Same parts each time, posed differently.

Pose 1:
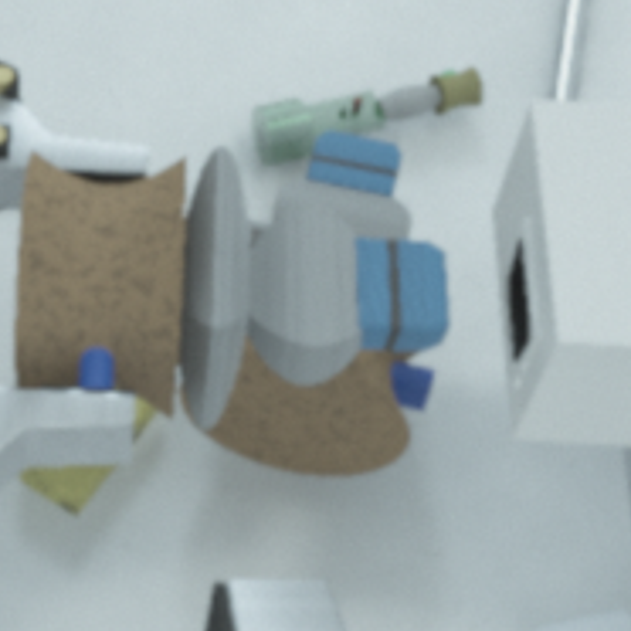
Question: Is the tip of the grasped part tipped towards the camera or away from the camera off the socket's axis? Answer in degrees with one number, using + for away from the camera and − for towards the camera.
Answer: 0.0
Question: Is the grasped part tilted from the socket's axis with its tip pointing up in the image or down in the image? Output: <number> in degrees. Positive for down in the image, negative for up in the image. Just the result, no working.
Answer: 0.0

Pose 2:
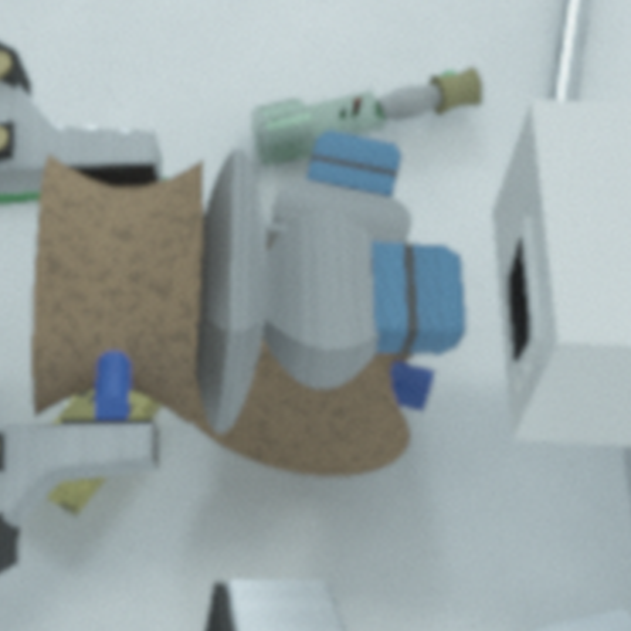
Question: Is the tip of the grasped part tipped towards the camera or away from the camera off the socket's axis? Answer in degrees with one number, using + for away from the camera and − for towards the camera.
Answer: 0.0
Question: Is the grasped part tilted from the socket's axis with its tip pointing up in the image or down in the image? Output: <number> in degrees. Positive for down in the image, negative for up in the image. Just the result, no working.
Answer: 0.0
